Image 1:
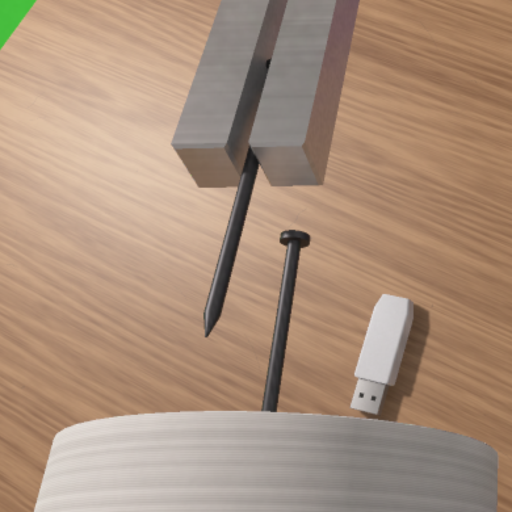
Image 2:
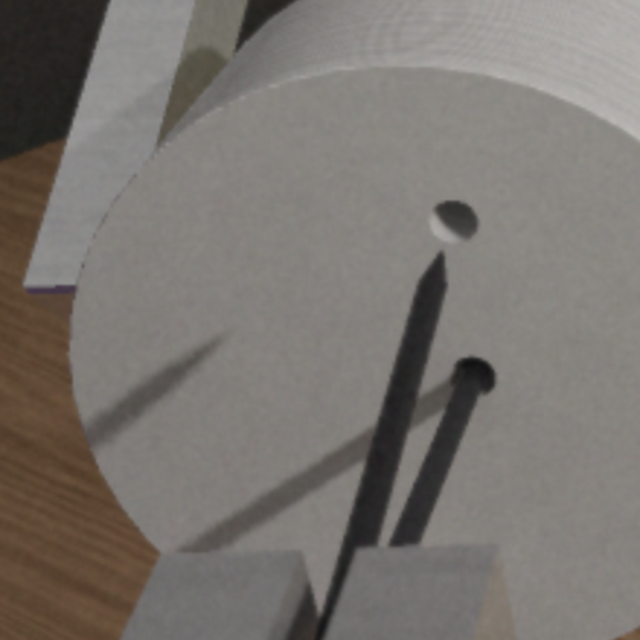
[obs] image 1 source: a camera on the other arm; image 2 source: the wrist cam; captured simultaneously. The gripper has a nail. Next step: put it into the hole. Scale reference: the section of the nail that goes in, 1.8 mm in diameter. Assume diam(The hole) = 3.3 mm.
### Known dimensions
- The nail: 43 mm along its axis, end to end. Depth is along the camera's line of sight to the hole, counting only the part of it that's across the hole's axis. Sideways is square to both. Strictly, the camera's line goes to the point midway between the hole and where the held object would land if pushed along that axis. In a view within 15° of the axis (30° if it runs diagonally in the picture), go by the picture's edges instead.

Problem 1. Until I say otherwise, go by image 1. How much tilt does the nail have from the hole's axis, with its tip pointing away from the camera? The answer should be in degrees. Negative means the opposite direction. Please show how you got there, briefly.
Tip at (206, 337)
20 mm back along its center line: (244, 193)
If it were straight, that would be at (238, 173)
The difference has a component of 15.2 px away from the camera
At about 3.53 px/mm, that's 15.2 / 3.53 = 4.3 mm
Its back end leans asin(4.3 / 20) = 12° that way, so its tip points towards the camera
So: -12
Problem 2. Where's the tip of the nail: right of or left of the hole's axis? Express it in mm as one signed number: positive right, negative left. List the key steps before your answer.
Tip at (206, 337), hole at (223, 434)
Gap along the axis ≈ 9.5 mm
Pushed straight in, it lands at (188, 428)
Its miss has a component of 36.3 px left
Scale that way ≈ 10.22 px/mm
Offset = 36.3 / 10.22 = 3.6 mm
So: -3.6
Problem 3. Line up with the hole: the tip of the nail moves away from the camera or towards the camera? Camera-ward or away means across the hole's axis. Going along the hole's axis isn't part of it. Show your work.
Image 1: tip at (206, 337), hole at (223, 434)
Image 2: tip at (441, 251), hole at (453, 222)
Let g be the gap along the axis, d the offset away from image 1's camera, and s the offset to the right in image 1
s ≈ -3.6 mm
In image 1 it looks 9.8 mm out along the axis: 0.99 g - 0.16 d = 9.8
In image 2 it looks 0.2 mm across the axis (right is positive): 0.79 d - 0.61 s = 0.2
Solving: g = 9.5 mm, d = -2.5 mm
So: Away
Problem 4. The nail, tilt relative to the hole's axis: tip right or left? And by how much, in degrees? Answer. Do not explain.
Left, 3°
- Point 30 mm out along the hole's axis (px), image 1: (268, 183)
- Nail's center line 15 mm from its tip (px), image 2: (385, 454)
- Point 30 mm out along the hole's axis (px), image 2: (297, 540)
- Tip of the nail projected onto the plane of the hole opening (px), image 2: (480, 172)
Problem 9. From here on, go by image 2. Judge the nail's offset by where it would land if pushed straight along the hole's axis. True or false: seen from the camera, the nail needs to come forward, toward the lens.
False
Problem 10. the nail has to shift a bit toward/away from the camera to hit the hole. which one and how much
away, 4.4 mm
